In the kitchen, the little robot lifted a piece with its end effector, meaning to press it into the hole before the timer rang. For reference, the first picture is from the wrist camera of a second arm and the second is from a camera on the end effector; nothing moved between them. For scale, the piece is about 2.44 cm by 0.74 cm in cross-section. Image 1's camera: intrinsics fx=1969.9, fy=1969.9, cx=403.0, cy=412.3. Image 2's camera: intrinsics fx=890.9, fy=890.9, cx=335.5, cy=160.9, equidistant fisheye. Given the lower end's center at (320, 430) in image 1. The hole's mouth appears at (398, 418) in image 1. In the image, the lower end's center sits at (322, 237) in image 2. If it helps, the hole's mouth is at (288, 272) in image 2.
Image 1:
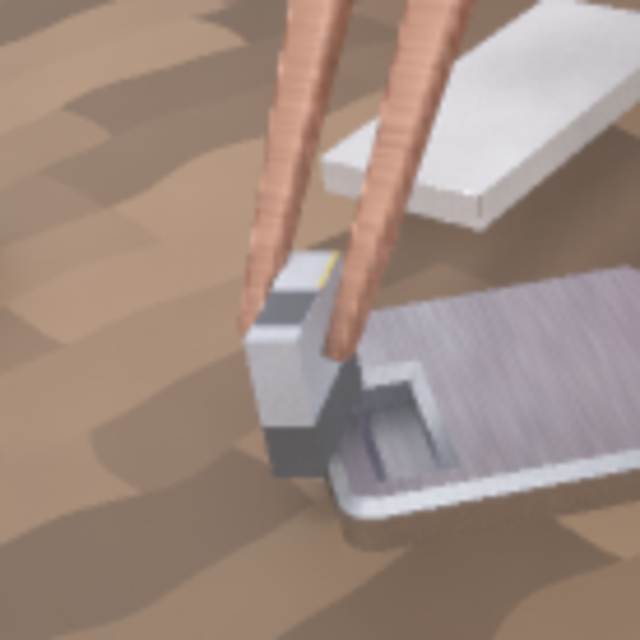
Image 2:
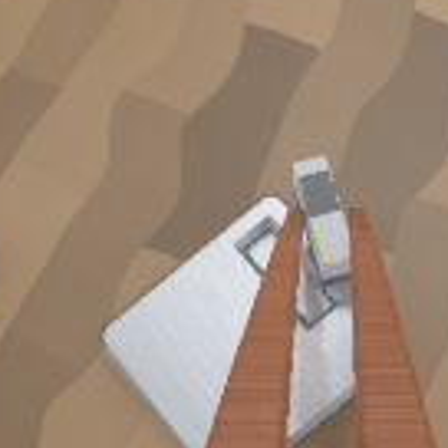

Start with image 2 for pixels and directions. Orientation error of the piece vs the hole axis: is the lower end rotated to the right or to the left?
Left
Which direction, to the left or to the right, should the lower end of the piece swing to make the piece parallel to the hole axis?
Right
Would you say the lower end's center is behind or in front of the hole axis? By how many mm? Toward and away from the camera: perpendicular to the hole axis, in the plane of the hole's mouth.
Behind, 5.9 mm
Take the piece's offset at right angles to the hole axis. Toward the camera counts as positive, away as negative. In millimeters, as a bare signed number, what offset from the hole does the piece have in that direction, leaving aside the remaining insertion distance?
-5.9
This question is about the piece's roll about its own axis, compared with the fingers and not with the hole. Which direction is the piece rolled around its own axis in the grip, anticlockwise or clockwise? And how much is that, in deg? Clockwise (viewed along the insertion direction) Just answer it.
Anticlockwise, 17°
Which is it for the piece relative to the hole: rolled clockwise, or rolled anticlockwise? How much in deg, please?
Clockwise, 24°
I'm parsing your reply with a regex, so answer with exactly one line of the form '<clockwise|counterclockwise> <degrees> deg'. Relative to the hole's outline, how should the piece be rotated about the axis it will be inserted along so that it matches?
counterclockwise 24 deg
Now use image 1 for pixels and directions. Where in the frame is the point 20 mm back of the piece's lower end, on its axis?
(296, 310)
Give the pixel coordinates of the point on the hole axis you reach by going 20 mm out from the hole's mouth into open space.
(387, 300)
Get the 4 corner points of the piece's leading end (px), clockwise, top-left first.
(316, 385), (363, 385), (323, 479), (273, 479)
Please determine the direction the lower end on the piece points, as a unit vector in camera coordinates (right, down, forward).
[0.14, 0.84, 0.52]
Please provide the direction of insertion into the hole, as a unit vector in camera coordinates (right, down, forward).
[0.08, 0.83, 0.56]
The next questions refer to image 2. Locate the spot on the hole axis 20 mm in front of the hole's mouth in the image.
(280, 250)
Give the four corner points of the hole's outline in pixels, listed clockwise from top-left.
(242, 245), (268, 224), (334, 299), (308, 321)
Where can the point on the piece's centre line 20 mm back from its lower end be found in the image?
(323, 212)
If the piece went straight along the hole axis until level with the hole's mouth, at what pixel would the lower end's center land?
(322, 238)
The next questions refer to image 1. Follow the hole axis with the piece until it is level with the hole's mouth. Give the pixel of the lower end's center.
(320, 436)
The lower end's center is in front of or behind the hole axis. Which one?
In front
